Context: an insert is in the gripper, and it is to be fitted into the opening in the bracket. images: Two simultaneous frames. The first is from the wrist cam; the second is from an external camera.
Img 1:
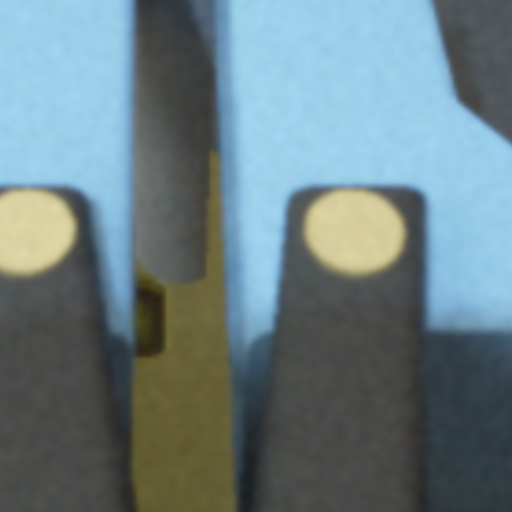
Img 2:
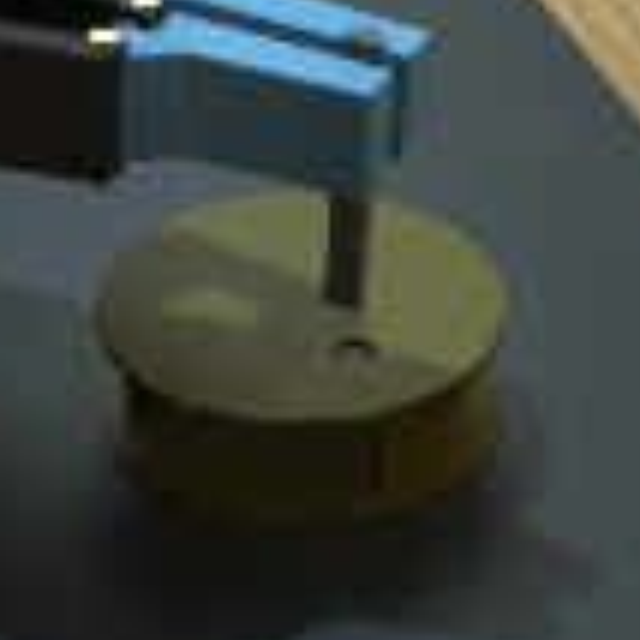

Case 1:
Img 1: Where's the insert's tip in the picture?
(180, 245)
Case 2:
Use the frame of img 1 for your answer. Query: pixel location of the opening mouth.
(140, 314)
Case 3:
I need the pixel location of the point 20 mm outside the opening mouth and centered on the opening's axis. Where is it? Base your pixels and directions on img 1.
(157, 169)
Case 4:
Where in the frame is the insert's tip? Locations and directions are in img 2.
(343, 302)
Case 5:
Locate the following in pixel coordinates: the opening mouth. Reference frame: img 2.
(354, 351)
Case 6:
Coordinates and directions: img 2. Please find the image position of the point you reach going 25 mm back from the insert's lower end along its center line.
(353, 173)
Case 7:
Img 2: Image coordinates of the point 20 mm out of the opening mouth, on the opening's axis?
(354, 253)
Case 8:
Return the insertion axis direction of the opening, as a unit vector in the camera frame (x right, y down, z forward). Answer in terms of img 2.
[0.01, 0.79, 0.61]
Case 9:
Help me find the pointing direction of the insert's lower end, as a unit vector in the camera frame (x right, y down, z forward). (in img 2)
[-0.05, 0.81, 0.58]
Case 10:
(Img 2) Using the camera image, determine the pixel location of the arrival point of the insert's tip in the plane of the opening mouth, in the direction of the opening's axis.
(343, 357)
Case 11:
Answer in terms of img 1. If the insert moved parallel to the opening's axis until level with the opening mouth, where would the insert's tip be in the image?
(169, 324)
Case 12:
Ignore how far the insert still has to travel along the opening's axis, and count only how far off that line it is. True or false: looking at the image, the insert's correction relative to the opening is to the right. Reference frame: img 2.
True
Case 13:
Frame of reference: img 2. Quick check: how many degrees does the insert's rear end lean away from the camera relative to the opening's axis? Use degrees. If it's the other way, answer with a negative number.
+2.3
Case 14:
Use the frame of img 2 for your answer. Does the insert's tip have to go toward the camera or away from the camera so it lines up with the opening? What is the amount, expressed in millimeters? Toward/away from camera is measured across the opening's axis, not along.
2 mm away
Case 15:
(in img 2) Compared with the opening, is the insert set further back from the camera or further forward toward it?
Further forward
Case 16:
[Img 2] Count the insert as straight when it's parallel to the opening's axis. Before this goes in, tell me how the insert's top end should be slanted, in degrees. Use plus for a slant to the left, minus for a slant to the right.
+3.8°
